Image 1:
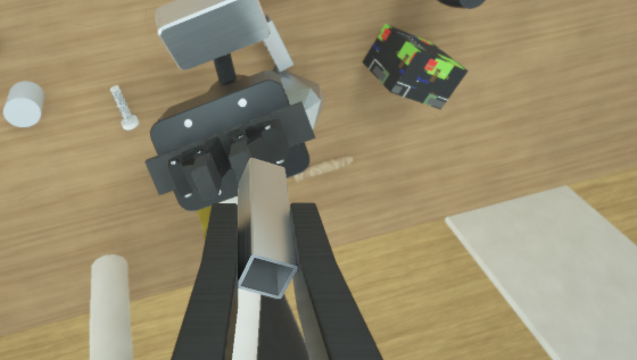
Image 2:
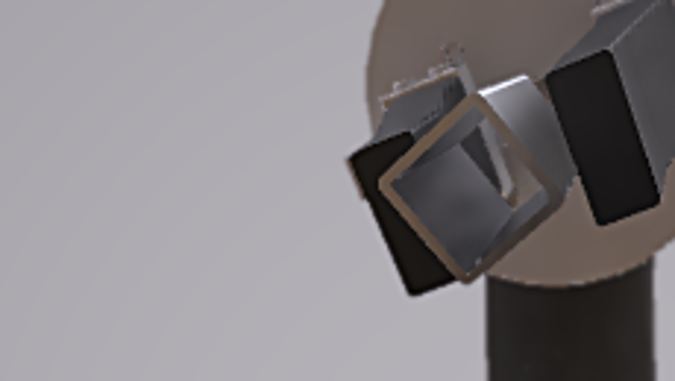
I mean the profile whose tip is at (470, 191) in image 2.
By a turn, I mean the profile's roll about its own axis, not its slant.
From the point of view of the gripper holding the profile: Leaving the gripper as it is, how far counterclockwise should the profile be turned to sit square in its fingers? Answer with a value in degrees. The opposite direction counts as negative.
20

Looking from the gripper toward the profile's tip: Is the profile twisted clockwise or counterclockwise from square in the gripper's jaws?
Clockwise
